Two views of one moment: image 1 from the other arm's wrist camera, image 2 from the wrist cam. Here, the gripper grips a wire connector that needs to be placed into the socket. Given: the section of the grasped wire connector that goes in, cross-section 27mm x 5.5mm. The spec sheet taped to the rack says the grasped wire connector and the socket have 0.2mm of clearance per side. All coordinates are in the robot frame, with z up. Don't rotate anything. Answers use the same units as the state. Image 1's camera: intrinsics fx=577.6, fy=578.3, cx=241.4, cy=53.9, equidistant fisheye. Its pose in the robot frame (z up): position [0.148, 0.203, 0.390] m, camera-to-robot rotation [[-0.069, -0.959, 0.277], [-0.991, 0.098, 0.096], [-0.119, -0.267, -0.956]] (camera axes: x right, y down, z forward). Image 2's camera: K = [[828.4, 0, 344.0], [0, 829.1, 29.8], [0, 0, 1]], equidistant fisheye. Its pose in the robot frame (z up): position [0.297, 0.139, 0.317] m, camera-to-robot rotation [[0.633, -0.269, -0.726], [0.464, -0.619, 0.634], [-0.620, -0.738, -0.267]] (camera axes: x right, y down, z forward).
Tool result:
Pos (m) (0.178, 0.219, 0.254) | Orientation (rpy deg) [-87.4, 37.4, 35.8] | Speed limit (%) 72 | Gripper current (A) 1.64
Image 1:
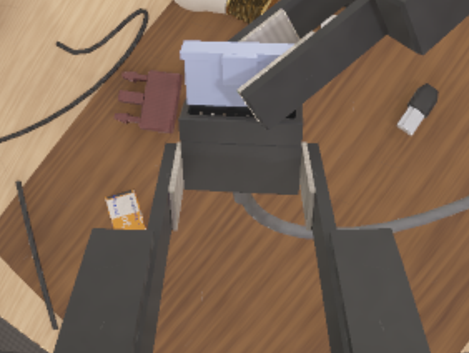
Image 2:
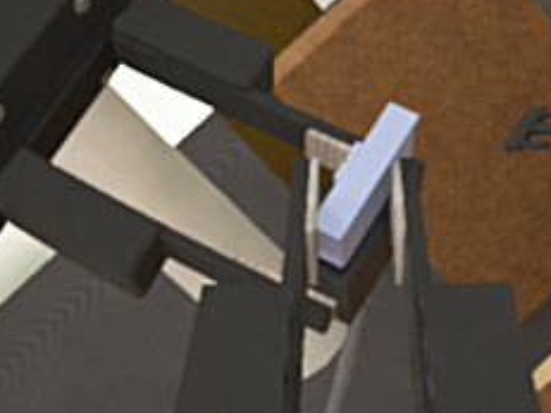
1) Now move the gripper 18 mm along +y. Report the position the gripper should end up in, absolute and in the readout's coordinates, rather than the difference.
(0.178, 0.237, 0.254)
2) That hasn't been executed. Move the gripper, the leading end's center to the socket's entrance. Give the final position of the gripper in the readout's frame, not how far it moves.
(0.176, 0.219, 0.252)
